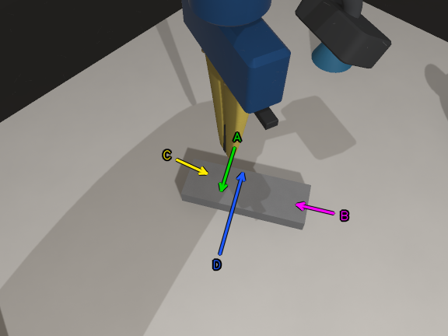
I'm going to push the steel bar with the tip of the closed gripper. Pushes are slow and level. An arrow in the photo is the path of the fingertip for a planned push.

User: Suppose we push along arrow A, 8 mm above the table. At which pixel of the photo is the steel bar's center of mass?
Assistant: (246, 192)

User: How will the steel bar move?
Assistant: It slides, and turns counterclockwise by about 30° (seen from above).
